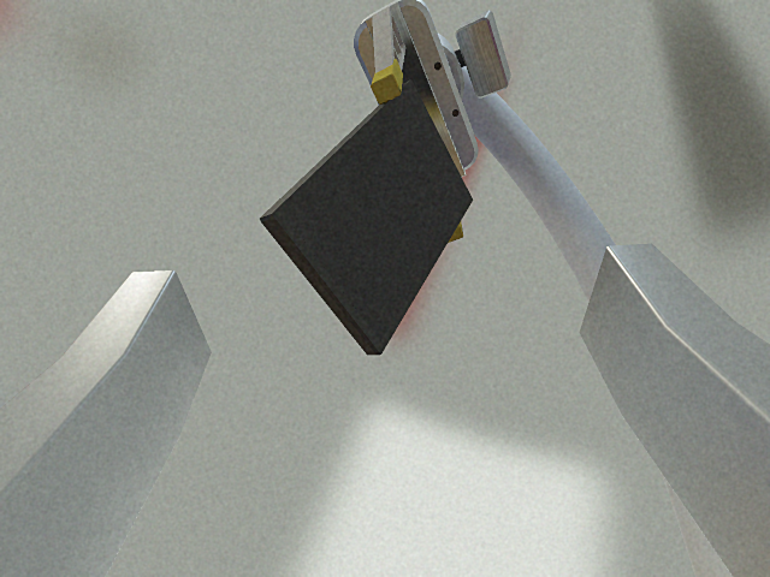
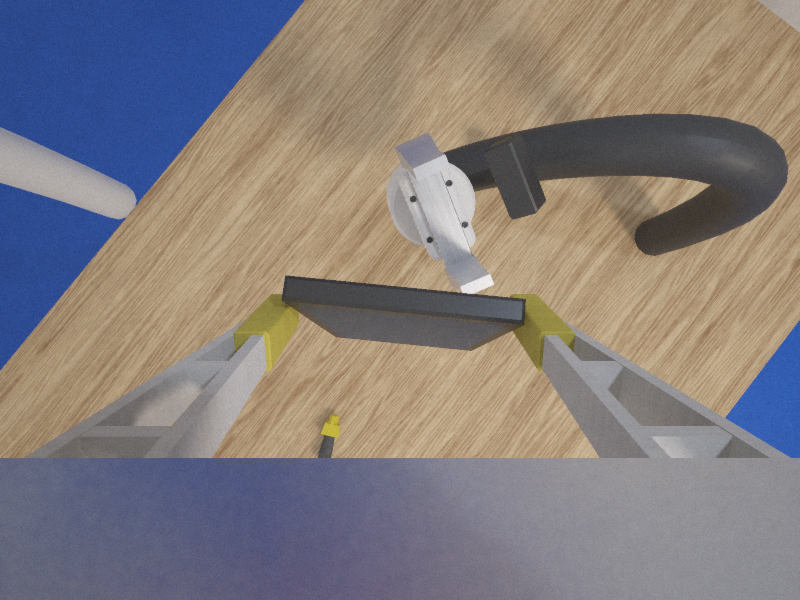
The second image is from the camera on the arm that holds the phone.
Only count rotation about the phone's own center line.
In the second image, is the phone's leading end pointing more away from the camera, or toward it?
Away
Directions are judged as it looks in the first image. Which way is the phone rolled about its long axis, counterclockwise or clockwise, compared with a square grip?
Counterclockwise
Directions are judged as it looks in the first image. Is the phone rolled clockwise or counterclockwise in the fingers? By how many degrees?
Counterclockwise, 6°
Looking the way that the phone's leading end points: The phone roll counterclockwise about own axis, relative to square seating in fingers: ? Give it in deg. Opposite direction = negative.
-6
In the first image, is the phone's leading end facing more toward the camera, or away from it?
Toward
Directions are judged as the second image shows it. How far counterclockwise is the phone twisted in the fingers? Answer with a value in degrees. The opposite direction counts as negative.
-6
